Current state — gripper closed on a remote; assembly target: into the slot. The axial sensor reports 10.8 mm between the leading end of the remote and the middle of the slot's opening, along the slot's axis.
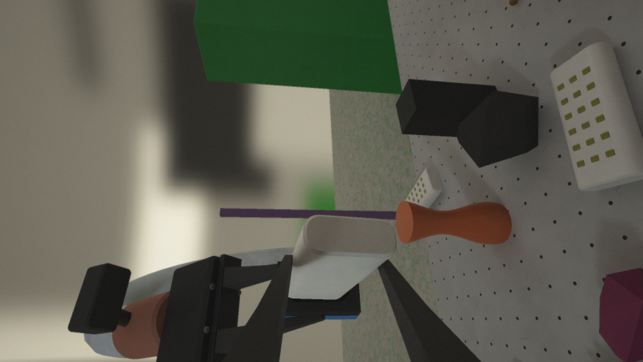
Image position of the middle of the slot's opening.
(317, 285)

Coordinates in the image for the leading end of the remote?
(313, 285)

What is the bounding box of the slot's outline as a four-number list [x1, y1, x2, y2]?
[285, 269, 349, 302]

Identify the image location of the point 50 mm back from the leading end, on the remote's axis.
(329, 264)

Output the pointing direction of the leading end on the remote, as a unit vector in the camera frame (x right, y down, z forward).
[-0.18, 0.51, 0.84]

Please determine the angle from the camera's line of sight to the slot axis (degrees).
13 degrees

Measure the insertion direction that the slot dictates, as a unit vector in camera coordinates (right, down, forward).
[0.01, 0.52, 0.85]

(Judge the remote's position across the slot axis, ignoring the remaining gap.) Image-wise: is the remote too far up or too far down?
Too far down

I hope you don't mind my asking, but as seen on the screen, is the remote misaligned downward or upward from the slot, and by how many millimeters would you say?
Downward, 2.2 mm

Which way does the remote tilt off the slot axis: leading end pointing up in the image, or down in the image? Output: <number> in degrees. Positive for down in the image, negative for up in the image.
0

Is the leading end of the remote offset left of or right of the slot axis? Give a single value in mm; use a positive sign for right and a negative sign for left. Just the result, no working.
-2.8

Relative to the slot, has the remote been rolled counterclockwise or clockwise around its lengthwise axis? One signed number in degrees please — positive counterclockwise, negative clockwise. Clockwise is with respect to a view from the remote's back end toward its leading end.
0

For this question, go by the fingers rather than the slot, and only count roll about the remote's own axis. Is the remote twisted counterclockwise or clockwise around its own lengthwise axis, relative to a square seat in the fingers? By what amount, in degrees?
0 degrees

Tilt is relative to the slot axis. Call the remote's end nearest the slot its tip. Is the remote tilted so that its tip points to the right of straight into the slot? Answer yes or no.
no

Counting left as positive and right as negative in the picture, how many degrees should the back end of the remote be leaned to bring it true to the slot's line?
11°
